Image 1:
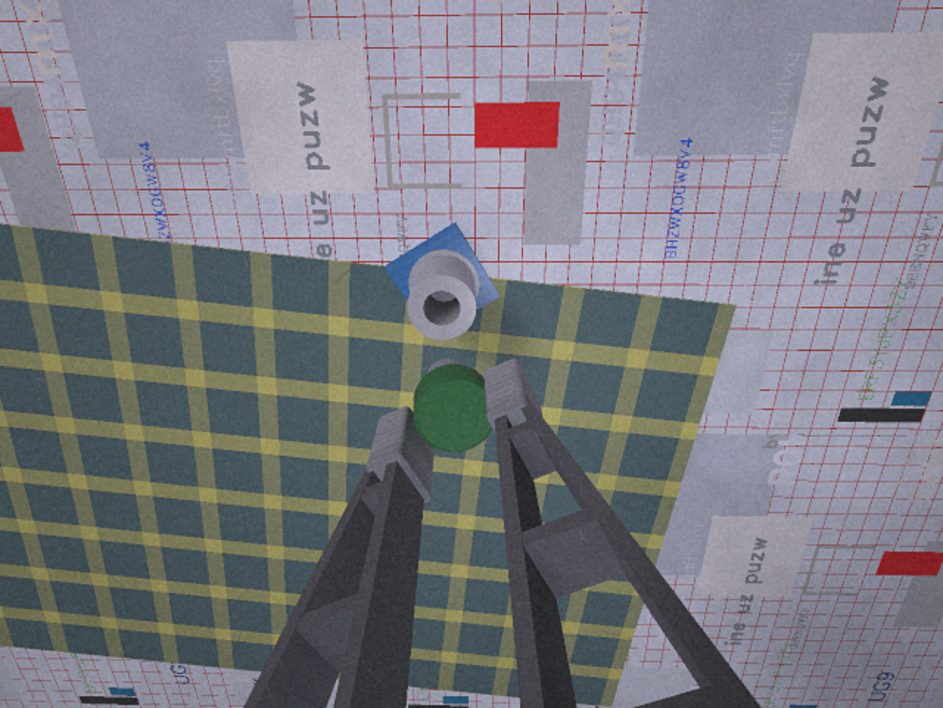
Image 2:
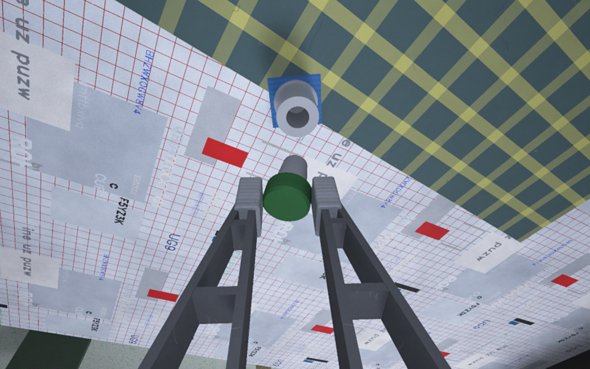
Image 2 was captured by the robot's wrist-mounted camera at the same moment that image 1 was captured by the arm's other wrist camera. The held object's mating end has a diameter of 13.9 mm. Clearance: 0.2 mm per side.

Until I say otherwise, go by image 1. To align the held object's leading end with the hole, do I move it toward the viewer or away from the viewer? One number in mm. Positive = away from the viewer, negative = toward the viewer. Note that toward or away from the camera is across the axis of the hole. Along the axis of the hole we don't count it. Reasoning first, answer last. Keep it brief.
Image 1: leading end at [446, 378], hole at [441, 308]
Image 2: leading end at [295, 165], hole at [297, 117]
Let g be the gap along the axis, d the offset away from image 1's camera, and s the offset to the right in image 1
s ≈ 3.3 mm
In image 1 it looks 19.2 mm out along the axis: 0.37 g + 0.93 d - 0.02 s = 19.2
In image 2 it looks 21.0 mm out along the axis: 0.37 g - 0.71 d - 0.59 s = 21.0
Solving: g = 57.7 mm, d = -2.2 mm
=> 2.2

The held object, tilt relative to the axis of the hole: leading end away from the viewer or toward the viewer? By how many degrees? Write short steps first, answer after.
If it were straight, the held object would be seen about 29° from end-on
It's seen about 19° from end-on
Its back end leans 29 - 19 = 10° toward the viewer, so its leading end points away from the viewer
=> away, 10°

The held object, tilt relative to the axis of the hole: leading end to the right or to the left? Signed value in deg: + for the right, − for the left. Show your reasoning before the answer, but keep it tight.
Leading end at [446, 378]
20 mm back along its center line: [453, 404]
If it were straight, that would be at [444, 417]
The difference has a component of 7.8 px to the right
At about 4.09 px/mm, that's 7.8 / 4.09 = 1.9 mm
Its back end leans asin(1.9 / 20) = 5° that way, so its leading end points to the left
=> -5
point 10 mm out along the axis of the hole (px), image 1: [440, 318]
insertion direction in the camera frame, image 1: [-0.02, -0.45, 0.89]
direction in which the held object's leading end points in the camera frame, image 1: [-0.13, -0.27, 0.95]
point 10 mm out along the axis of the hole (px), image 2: [298, 124]
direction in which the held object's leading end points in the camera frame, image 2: [0.14, -0.64, 0.76]
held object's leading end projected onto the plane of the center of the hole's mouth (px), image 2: [291, 117]
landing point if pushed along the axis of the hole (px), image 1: [450, 303]

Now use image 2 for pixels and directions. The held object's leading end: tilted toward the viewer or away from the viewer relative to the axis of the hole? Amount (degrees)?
toward, 5°

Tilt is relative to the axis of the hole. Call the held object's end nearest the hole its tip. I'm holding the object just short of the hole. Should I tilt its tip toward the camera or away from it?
Away from the camera.

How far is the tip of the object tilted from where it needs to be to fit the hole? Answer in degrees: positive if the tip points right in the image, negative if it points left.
+11°

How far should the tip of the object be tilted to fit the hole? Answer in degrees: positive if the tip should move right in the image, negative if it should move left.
-11°
